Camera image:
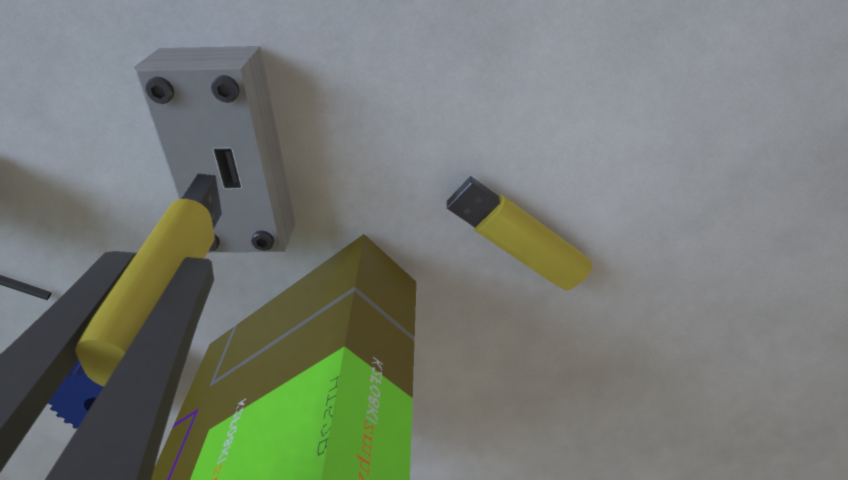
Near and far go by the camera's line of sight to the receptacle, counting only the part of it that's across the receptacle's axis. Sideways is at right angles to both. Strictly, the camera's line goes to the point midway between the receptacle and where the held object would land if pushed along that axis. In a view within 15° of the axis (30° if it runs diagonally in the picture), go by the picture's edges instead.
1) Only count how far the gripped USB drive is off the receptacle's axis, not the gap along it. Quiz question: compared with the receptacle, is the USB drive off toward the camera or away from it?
Toward it
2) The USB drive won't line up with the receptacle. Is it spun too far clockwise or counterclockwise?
It's spun 7° too far clockwise.
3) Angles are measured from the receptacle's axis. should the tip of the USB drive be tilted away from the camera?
yes
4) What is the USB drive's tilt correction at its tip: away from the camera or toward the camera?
The tip needs 3° away from the camera.
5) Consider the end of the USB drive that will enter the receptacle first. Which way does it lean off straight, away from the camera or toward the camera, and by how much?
Toward the camera, 3°
